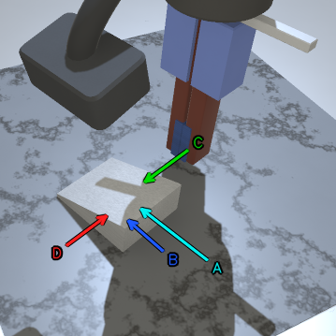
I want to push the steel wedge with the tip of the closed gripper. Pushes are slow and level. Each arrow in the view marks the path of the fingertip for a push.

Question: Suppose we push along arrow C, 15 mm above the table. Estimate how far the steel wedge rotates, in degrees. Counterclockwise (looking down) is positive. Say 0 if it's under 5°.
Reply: 0
